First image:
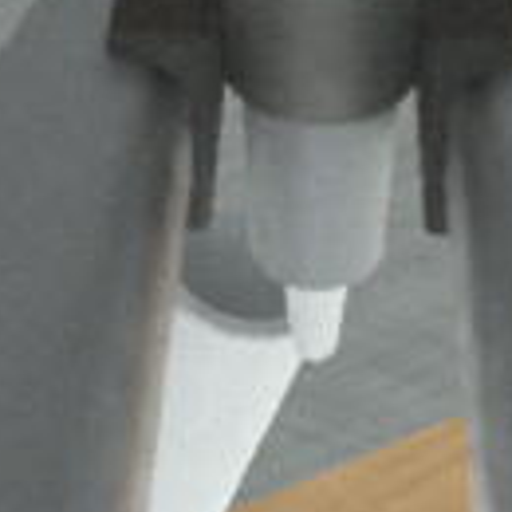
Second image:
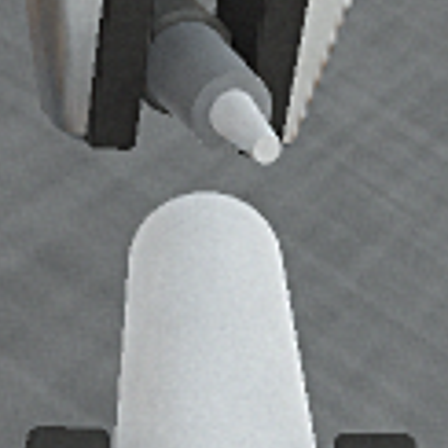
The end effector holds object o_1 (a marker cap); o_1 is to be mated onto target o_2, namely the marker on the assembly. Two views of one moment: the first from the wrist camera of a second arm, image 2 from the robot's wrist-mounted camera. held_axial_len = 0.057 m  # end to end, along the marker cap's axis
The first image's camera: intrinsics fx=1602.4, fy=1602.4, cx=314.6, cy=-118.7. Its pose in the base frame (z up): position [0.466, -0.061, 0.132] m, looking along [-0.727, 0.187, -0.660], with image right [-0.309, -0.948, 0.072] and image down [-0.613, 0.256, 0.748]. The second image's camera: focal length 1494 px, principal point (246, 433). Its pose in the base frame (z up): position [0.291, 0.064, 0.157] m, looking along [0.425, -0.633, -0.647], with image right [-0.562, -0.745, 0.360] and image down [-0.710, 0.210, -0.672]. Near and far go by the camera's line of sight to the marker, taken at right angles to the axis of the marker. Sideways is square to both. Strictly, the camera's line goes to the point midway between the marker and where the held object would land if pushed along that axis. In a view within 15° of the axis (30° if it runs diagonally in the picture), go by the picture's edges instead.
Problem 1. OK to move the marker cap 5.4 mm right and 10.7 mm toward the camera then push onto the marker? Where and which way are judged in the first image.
No. Tilt the marker cap's tail end 20 degrees right and 3 degrees away from the camera, pivoting on its leading end. Then make that move, and slide it straight on.
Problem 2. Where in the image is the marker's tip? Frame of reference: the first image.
(314, 342)
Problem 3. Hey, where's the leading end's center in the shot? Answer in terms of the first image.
(238, 263)
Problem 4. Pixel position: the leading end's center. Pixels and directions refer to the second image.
(205, 264)
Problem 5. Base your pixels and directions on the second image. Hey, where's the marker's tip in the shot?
(267, 149)
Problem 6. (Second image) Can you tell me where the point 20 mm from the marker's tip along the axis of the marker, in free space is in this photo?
(354, 238)
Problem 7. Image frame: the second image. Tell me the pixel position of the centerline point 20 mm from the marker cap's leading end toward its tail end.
(209, 351)
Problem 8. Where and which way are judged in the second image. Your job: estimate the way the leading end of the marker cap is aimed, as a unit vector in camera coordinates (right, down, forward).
[-0.04, -0.46, 0.89]
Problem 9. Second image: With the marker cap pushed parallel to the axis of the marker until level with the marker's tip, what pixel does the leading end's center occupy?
(192, 248)
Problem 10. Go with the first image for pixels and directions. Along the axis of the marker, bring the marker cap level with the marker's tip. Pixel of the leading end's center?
(237, 227)
